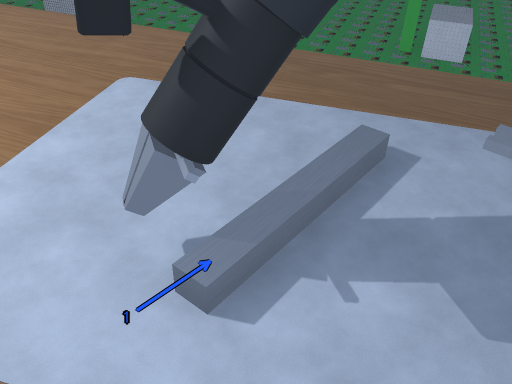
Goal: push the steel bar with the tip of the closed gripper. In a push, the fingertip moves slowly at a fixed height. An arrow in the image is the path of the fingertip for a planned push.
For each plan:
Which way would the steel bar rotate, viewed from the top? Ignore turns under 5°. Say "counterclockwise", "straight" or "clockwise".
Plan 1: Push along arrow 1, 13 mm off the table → straight
